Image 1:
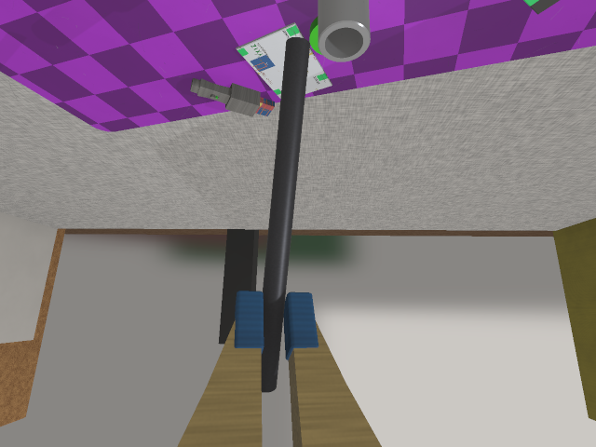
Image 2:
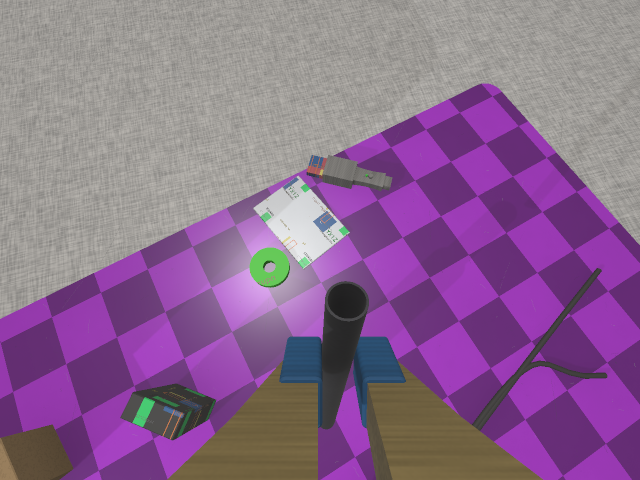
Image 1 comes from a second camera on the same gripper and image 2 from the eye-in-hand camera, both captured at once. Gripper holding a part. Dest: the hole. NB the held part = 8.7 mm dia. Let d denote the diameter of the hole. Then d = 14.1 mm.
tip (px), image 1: (298, 43)
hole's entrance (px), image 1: (343, 43)
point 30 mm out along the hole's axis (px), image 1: (345, 115)
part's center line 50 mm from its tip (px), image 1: (284, 182)
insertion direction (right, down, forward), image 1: [0.02, -0.97, 0.26]
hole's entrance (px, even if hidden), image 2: (292, 421)
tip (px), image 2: (326, 419)
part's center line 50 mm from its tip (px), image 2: (330, 394)
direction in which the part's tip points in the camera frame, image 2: [-0.02, 0.60, 0.80]
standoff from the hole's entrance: 2.3 mm
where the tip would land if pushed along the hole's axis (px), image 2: (326, 418)
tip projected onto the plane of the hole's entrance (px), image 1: (298, 38)

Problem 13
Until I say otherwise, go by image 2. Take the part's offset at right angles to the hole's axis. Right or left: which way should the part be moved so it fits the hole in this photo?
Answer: left

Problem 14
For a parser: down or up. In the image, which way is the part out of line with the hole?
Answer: up

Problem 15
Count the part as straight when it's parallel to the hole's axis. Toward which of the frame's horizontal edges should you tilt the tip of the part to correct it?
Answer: Toward the top edge

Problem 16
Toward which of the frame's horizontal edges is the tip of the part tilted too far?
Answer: Toward the bottom edge

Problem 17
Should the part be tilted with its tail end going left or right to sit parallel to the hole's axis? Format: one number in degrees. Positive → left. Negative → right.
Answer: 0.9

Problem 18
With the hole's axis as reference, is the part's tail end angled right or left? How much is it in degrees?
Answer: right, 0.9 degrees

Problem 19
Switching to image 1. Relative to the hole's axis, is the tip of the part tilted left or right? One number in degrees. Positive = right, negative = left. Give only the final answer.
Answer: 5.9

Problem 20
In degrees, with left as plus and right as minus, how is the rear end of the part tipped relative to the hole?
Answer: +5.9°
